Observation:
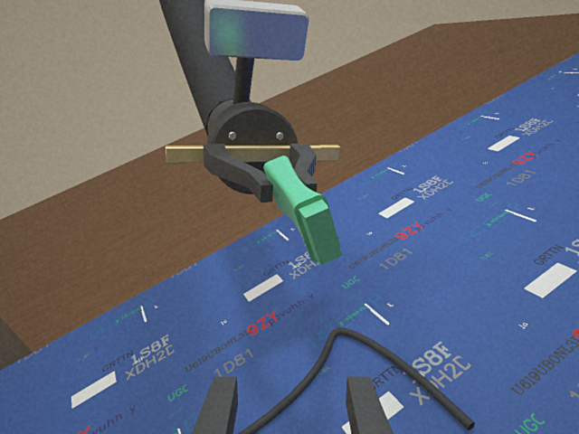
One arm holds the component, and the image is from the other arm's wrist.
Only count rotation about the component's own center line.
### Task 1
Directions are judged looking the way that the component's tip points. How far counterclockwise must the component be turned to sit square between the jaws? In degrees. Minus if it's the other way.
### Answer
22
